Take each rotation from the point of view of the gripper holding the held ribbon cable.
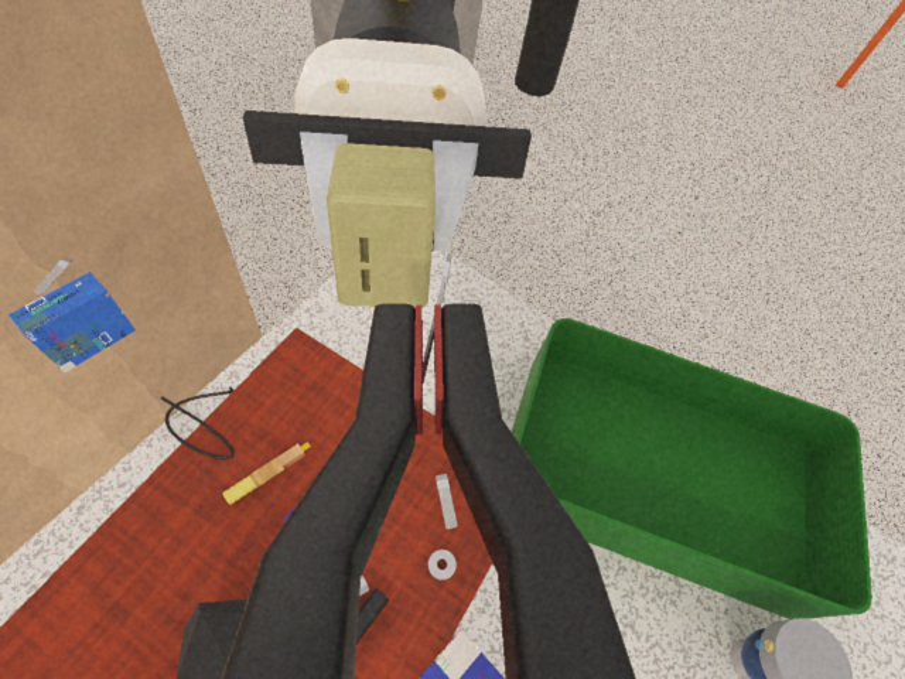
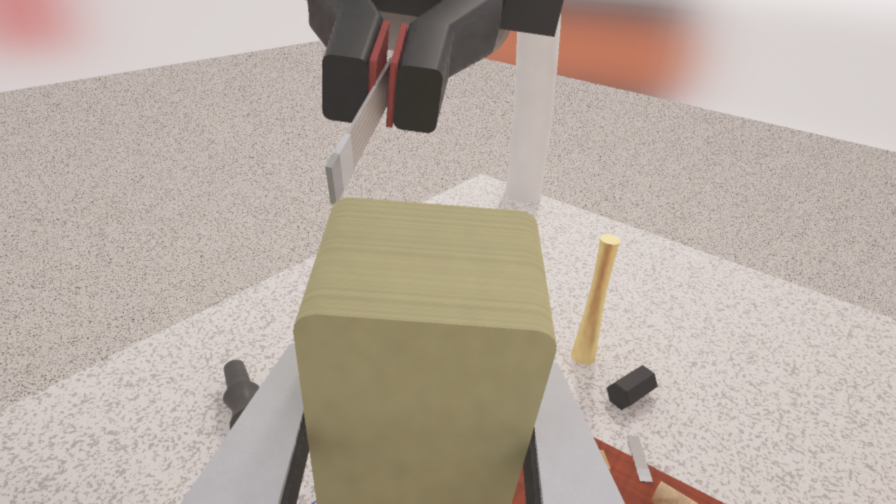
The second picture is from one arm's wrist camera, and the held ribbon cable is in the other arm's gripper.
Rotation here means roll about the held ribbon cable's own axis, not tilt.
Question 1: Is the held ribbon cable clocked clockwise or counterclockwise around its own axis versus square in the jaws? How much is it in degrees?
Clockwise, 5°
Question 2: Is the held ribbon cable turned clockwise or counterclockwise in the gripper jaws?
Clockwise
